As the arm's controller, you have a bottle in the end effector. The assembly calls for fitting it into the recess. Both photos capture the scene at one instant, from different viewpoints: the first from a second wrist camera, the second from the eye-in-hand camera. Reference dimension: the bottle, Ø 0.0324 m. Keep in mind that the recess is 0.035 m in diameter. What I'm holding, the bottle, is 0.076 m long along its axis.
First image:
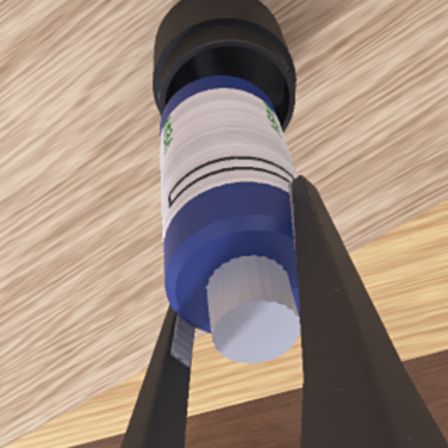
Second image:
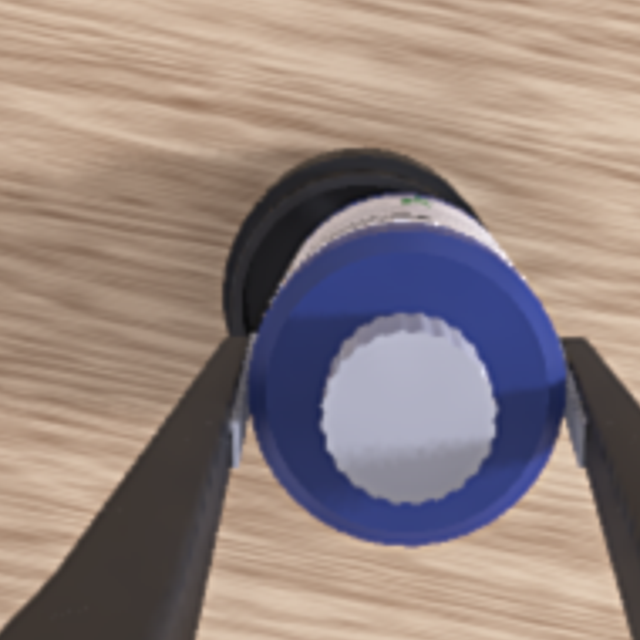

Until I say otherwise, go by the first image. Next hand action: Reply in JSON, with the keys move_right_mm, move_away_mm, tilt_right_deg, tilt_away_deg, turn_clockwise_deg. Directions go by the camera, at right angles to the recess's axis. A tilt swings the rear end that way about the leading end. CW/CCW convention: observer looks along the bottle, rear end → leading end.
{"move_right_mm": 3.6, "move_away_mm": -3.8, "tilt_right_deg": -2, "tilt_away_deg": 0, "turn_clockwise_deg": 0}
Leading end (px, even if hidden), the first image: (218, 125)
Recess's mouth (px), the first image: (228, 104)
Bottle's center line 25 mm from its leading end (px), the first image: (227, 175)
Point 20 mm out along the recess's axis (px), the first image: (234, 141)
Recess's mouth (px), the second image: (363, 306)
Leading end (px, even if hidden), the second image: (400, 306)
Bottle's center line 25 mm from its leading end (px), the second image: (402, 333)
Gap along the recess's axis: 4.5 mm
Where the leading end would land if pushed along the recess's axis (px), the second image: (399, 301)
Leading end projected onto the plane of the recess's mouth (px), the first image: (217, 117)

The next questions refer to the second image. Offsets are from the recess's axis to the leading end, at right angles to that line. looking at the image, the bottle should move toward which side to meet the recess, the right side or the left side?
the left side
